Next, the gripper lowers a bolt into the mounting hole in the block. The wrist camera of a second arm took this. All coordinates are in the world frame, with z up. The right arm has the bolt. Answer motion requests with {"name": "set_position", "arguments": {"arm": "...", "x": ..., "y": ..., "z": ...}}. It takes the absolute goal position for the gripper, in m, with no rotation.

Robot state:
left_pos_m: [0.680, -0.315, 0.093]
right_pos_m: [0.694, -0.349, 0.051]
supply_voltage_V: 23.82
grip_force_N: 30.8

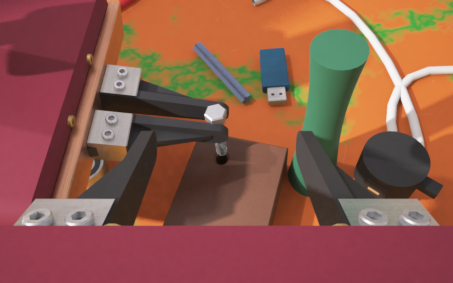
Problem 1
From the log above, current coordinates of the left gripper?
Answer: [0.680, -0.315, 0.093]
